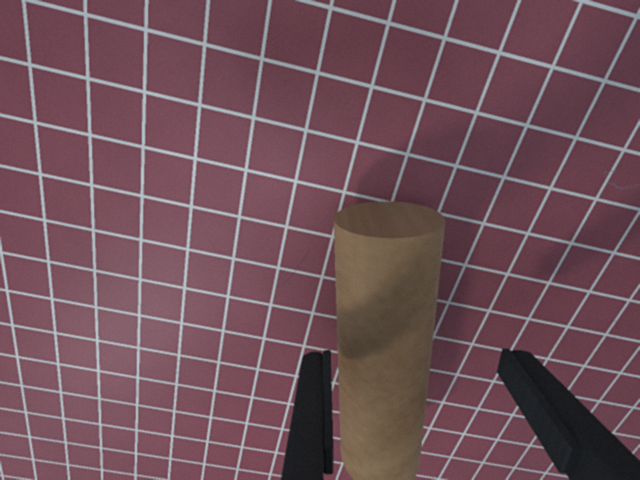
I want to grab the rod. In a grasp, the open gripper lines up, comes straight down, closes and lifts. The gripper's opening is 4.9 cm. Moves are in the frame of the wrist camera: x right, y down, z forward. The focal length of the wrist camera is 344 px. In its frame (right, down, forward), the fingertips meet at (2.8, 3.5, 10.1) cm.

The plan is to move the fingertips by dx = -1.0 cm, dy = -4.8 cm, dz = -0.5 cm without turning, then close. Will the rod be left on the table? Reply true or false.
true

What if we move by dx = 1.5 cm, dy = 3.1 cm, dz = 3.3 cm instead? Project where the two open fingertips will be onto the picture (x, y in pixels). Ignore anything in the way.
(365, 410) and (492, 409)

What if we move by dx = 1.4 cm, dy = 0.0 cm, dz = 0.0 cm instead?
(379, 361) and (547, 359)

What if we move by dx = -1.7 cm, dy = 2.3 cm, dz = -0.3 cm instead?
(269, 446) and (442, 445)

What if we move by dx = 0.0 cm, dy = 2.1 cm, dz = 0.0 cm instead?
(330, 432) and (498, 431)
